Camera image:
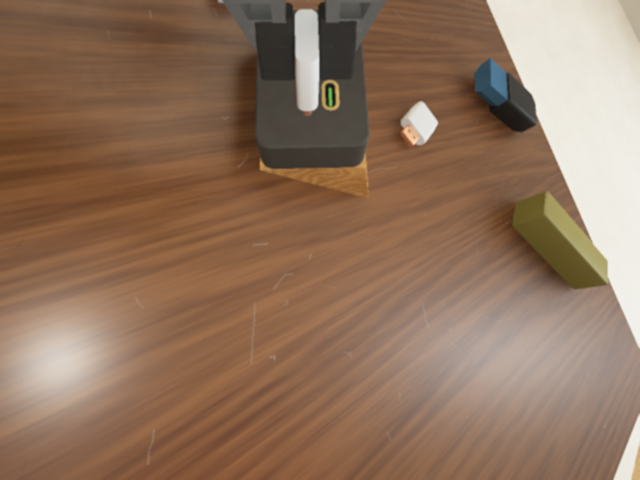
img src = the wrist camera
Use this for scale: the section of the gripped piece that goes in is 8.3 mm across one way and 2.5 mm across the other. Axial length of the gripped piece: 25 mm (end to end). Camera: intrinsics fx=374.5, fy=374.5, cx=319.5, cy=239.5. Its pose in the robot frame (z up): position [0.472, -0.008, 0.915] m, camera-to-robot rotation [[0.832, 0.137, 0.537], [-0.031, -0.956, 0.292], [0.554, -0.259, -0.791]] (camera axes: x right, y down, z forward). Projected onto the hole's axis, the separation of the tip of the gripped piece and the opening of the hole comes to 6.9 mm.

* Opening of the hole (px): (330, 95)
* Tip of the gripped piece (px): (307, 103)
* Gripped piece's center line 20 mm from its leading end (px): (306, 50)
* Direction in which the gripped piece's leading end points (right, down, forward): [-0.03, 0.26, 0.96]
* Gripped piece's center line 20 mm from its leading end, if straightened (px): (305, 48)
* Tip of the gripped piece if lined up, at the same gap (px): (331, 79)
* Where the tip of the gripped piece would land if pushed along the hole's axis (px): (307, 118)

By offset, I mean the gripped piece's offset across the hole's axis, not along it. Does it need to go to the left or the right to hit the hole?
right

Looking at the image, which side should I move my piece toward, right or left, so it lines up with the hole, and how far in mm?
Right, 6.9 mm

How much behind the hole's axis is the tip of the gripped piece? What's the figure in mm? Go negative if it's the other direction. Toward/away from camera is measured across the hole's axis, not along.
-8.4

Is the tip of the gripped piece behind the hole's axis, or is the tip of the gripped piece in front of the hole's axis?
In front

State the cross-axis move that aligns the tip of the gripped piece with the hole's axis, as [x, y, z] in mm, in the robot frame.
[6.1, 8.1, 3.9]

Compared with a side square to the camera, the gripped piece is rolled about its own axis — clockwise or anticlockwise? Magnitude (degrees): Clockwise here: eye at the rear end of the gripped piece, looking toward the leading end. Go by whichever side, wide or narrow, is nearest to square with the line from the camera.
Anticlockwise, 1°

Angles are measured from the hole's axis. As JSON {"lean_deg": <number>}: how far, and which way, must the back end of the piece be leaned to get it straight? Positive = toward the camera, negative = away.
{"lean_deg": -2}

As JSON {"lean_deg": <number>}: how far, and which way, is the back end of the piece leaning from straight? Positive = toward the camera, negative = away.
{"lean_deg": 2}

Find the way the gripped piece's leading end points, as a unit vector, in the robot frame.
[0.53, 0.03, -0.85]

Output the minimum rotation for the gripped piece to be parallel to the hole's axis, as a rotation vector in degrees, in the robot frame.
[-1, -1, -1]
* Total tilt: 2°
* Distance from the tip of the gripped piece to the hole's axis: 10.9 mm
